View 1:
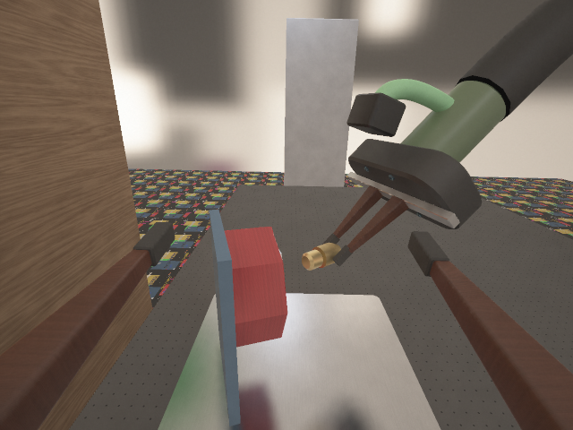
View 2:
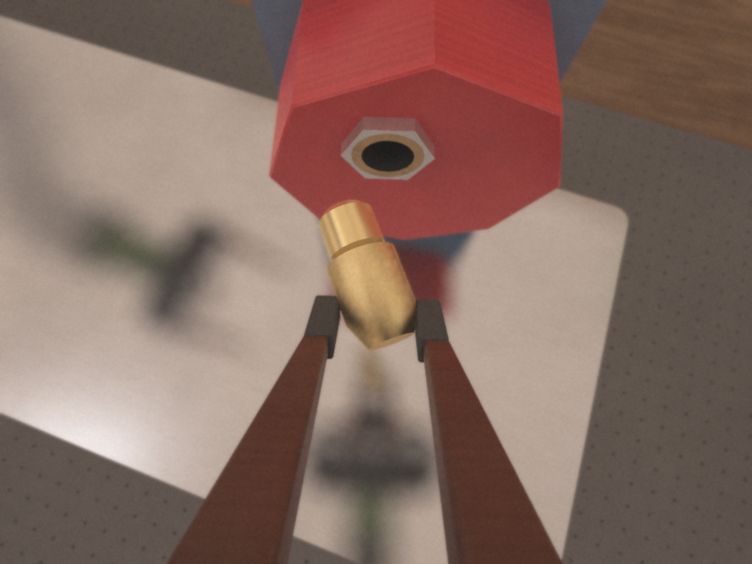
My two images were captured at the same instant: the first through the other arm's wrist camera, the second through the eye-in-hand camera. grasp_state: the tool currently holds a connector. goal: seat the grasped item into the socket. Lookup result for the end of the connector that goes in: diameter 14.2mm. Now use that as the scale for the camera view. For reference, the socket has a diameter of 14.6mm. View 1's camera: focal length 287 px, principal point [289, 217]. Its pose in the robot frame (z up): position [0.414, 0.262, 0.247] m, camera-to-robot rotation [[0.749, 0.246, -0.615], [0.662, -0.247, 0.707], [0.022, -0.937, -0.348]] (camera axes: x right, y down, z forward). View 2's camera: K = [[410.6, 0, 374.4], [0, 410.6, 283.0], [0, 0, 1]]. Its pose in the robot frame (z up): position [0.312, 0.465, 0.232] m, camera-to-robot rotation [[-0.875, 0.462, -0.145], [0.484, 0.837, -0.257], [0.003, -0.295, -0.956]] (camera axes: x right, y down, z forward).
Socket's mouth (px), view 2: [387, 157]
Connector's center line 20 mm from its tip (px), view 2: [369, 281]
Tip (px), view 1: [305, 262]
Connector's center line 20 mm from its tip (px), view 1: [323, 255]
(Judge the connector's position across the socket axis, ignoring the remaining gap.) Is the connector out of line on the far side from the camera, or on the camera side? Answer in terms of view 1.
On the camera side, 11.1 mm.
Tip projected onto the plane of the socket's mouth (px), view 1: [283, 265]
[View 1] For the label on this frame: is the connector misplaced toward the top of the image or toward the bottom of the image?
Bottom
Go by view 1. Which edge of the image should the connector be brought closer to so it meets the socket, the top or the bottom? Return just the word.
top
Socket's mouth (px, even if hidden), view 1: [279, 262]
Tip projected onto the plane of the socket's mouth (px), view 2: [346, 148]
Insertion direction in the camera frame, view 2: [0.04, -0.95, 0.29]
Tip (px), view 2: [342, 210]
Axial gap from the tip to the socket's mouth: 18.3 mm
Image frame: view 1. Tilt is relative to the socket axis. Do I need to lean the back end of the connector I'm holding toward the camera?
Yes.
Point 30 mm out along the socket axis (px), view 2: [384, 259]
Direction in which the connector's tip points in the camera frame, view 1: [-0.77, 0.19, -0.61]
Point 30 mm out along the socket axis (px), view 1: [314, 257]
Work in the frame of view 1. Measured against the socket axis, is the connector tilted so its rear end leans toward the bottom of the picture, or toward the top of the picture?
Up
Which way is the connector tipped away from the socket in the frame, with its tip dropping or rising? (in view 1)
dropping
